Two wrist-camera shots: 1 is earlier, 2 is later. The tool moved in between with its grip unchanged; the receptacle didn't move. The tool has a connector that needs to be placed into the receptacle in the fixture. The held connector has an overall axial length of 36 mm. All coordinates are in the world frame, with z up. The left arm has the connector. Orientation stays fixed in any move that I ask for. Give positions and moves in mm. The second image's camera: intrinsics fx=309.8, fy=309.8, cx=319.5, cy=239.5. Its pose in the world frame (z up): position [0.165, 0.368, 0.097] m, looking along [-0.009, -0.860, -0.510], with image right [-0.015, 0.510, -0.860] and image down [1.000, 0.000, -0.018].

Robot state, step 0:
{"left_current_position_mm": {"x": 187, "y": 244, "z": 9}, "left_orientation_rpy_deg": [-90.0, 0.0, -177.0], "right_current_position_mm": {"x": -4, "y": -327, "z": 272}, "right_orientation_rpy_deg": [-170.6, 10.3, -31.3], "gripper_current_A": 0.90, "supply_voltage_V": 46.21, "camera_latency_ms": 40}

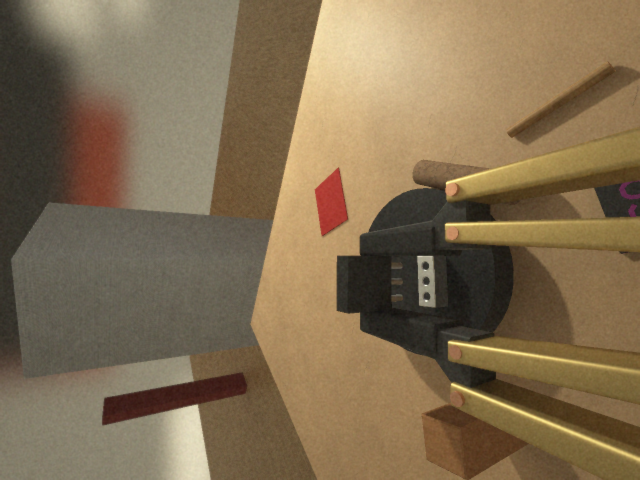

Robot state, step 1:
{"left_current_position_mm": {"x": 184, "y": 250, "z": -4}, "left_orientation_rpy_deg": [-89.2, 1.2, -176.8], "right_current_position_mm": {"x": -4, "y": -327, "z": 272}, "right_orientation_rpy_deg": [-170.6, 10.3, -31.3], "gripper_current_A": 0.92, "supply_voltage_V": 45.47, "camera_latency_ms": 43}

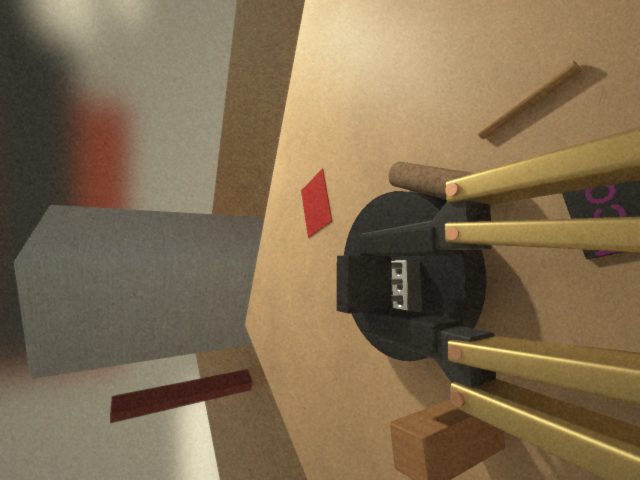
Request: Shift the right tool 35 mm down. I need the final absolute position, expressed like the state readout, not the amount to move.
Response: {"x": -4, "y": -327, "z": 237}
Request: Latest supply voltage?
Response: 45.47 V
